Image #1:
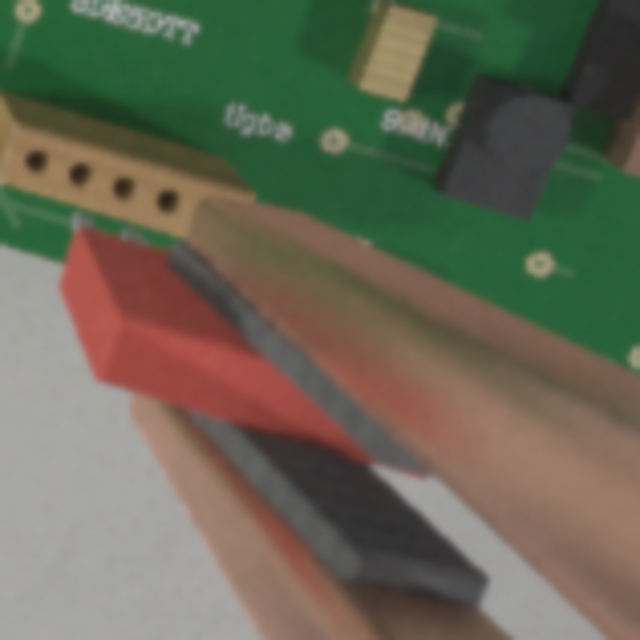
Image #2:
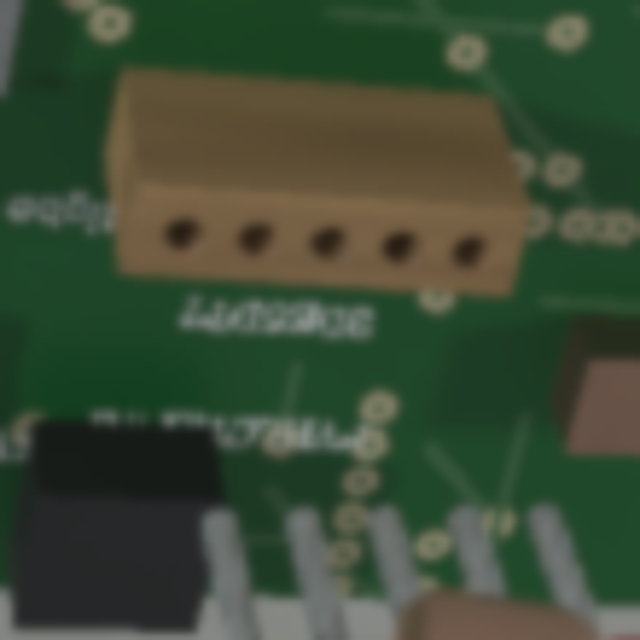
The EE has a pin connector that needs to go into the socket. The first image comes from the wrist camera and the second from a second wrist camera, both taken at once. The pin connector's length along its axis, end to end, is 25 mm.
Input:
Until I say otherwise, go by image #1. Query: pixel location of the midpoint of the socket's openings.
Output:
(125, 188)

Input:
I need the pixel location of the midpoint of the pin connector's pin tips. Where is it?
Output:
(182, 249)

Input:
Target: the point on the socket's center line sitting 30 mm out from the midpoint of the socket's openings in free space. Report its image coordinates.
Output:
(225, 333)

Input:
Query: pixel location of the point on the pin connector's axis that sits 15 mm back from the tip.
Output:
(230, 329)

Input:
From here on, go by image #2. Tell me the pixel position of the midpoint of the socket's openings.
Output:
(329, 246)

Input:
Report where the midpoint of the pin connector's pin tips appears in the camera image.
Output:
(383, 520)

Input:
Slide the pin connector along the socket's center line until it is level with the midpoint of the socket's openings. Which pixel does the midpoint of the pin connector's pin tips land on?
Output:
(325, 265)

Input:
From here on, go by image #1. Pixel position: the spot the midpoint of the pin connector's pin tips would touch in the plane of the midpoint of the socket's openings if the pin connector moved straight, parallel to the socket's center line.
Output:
(129, 176)

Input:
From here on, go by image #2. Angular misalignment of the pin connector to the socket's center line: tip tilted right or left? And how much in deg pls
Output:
2.3 degrees left

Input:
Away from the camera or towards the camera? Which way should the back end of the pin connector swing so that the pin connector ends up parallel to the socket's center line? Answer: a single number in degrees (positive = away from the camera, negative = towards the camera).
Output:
-0.6
